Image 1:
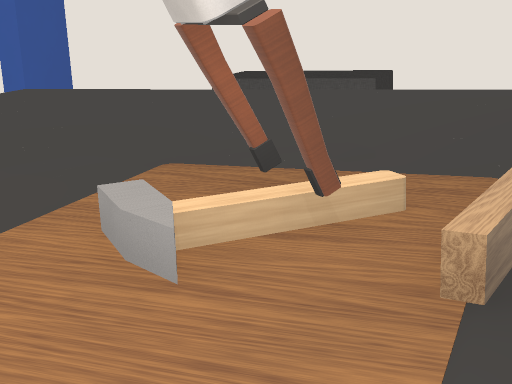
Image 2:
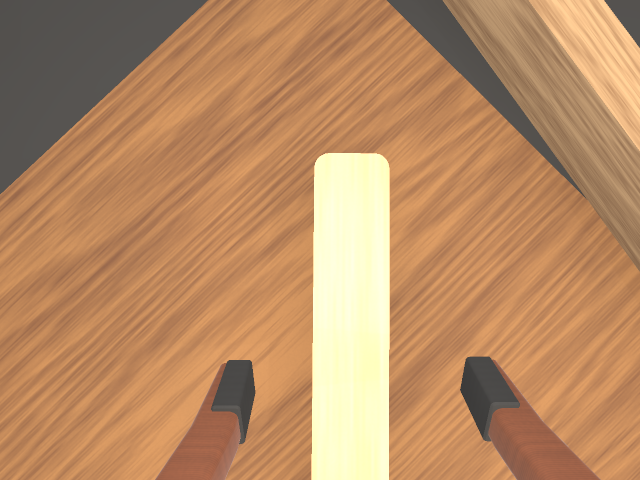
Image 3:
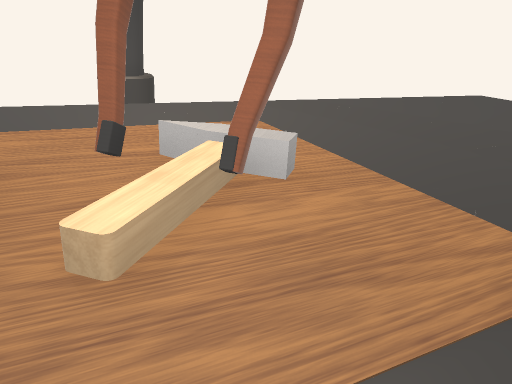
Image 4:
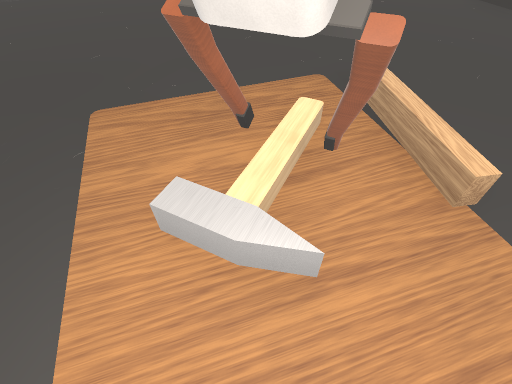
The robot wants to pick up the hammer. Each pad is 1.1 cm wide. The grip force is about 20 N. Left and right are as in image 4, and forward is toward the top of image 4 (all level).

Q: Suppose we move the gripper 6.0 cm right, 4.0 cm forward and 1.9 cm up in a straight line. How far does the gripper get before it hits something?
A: All the way
